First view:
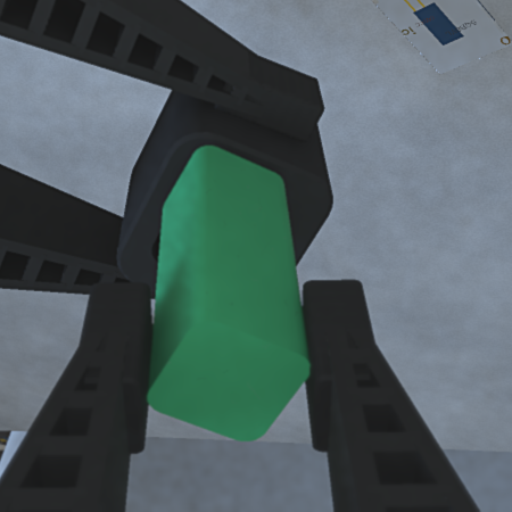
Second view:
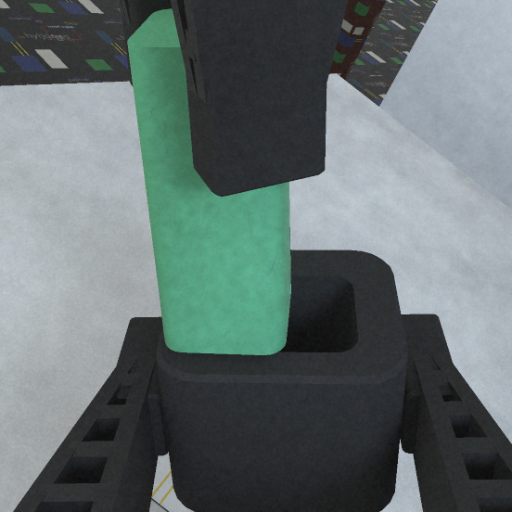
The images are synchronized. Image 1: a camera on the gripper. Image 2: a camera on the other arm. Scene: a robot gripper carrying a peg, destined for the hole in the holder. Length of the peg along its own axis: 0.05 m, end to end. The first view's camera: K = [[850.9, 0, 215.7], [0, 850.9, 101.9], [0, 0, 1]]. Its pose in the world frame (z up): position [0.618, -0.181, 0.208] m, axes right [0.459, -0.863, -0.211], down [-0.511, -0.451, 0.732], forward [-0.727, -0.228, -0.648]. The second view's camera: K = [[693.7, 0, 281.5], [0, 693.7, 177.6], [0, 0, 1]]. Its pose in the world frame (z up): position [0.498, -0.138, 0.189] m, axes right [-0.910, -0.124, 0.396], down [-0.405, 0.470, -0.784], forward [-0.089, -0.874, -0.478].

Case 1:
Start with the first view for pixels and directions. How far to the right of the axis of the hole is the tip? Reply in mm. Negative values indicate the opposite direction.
+2.5

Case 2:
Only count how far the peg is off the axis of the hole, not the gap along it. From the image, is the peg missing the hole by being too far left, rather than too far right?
No

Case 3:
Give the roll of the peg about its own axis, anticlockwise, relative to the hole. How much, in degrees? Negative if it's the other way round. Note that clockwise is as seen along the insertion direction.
-2

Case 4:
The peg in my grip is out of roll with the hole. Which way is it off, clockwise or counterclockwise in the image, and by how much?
Clockwise, by 2°.

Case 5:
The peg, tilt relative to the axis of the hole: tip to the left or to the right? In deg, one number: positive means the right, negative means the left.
-1

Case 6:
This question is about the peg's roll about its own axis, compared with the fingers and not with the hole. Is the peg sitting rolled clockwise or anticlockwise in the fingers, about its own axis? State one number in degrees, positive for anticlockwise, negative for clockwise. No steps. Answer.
-29

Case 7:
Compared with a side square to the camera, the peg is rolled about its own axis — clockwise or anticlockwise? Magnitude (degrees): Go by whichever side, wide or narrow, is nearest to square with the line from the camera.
29 degrees clockwise

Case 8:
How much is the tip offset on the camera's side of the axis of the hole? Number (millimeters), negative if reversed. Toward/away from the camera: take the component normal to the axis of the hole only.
+11.1
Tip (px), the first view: (223, 197)
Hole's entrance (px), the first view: (210, 239)
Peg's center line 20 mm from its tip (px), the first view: (224, 259)
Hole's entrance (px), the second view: (296, 311)
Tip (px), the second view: (230, 314)
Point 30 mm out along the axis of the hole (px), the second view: (295, 155)
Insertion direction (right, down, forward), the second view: [0.01, 0.88, 0.47]
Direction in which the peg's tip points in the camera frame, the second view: [0.02, 0.89, 0.46]
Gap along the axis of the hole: 1.2 mm
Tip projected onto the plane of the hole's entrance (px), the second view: (231, 319)
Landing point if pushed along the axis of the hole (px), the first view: (223, 194)

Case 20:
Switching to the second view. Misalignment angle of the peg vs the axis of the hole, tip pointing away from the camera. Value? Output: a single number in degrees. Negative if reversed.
-1

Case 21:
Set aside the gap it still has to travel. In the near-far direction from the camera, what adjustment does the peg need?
Move it farther from the camera.

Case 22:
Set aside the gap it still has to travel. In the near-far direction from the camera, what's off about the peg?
It's too near the camera.
